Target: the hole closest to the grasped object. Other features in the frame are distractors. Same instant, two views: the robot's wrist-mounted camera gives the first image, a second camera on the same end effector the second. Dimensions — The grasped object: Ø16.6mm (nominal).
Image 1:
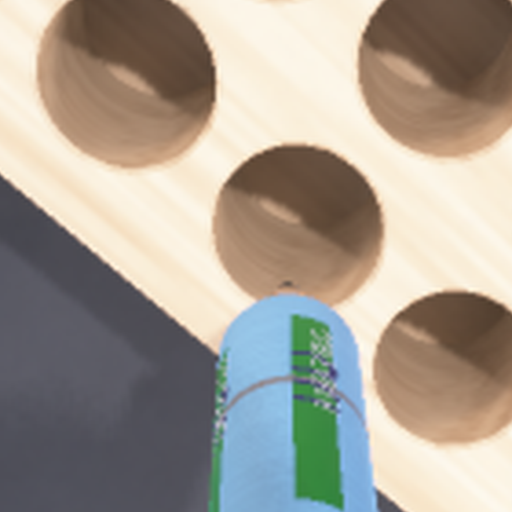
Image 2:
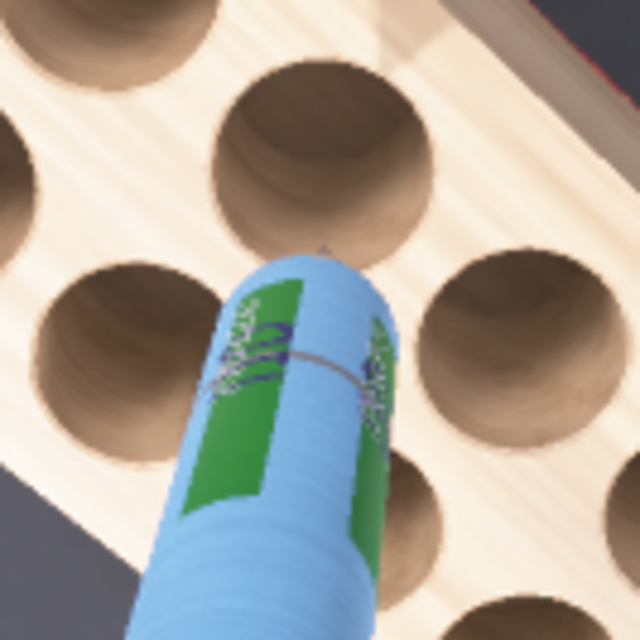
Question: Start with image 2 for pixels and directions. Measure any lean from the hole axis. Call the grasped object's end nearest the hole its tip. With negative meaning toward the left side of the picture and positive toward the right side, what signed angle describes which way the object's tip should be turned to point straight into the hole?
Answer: -3°
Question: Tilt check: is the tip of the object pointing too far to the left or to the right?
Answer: right
